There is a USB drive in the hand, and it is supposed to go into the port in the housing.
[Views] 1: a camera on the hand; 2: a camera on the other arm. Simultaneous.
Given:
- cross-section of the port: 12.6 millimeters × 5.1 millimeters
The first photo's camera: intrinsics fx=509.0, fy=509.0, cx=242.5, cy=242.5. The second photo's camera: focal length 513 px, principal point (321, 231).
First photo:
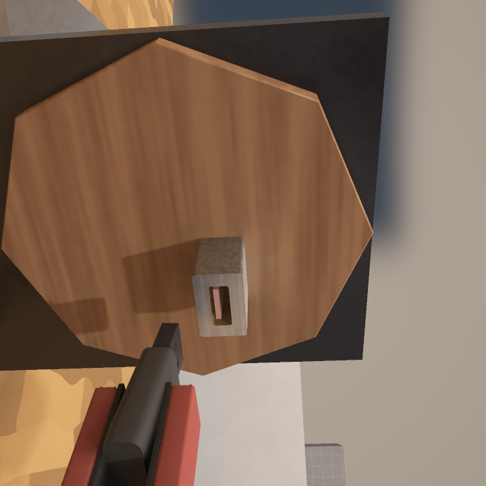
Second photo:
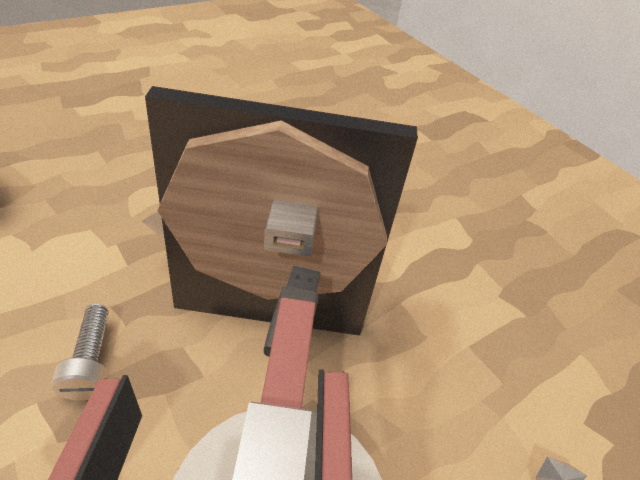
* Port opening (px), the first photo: (220, 306)
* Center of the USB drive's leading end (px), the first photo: (173, 341)
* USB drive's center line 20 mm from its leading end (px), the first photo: (153, 394)
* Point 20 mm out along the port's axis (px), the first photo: (215, 362)
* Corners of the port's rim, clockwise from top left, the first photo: (208, 286), (228, 286), (232, 325), (212, 325)
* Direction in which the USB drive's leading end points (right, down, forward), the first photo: [0.10, -0.43, 0.90]
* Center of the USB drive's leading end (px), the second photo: (306, 271)
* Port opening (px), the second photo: (288, 242)
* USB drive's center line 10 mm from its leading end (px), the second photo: (301, 290)
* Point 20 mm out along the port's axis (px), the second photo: (281, 279)
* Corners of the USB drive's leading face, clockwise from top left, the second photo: (293, 265), (320, 271), (319, 277), (292, 271)
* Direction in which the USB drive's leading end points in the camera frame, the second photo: [0.20, -0.71, 0.67]
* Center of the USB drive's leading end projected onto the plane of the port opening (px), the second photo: (307, 267)
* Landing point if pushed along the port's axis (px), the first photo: (174, 335)
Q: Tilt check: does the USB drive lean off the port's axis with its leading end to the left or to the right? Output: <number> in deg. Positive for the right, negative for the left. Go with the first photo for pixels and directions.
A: 5
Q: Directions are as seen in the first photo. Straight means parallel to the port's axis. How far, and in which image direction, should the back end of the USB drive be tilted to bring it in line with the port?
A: 5° to the right
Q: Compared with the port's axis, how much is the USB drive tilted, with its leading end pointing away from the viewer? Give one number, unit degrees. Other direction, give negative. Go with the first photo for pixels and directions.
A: 5
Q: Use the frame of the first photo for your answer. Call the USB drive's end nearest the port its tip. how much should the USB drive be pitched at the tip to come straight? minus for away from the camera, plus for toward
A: +5°
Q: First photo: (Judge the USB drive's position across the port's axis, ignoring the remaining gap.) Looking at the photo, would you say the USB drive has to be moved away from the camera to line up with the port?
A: No
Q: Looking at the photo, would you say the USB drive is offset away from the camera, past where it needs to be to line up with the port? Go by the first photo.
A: Yes
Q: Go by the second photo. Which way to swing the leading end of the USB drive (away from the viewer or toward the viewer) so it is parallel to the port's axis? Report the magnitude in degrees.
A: 4° away
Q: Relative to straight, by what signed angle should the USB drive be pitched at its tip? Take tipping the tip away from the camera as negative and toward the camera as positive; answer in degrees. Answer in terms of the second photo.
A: -4°
